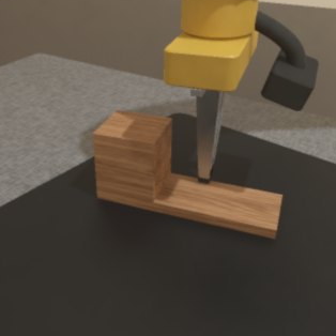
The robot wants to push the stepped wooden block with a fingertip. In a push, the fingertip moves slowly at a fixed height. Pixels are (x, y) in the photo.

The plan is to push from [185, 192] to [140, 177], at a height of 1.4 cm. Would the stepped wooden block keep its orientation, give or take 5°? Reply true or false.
true
